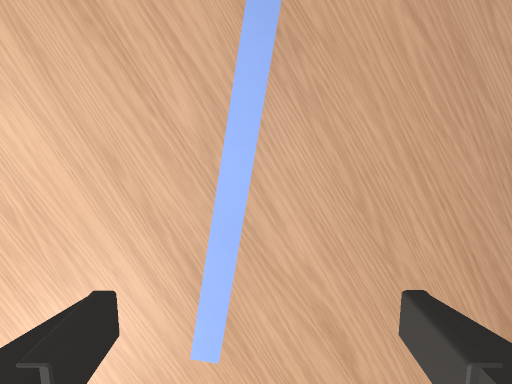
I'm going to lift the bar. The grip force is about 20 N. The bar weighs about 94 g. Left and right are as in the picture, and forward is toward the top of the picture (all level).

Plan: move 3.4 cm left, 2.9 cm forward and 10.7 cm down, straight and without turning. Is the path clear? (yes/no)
yes
